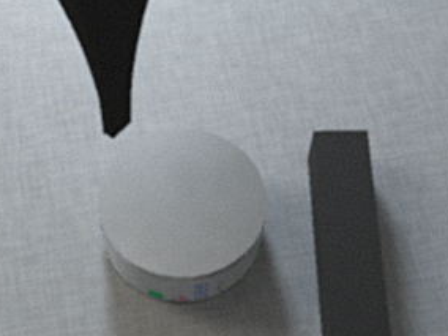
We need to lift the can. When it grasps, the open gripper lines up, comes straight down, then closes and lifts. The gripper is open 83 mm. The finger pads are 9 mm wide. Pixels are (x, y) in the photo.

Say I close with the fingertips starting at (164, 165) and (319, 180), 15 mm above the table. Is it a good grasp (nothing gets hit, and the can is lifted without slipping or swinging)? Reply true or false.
false
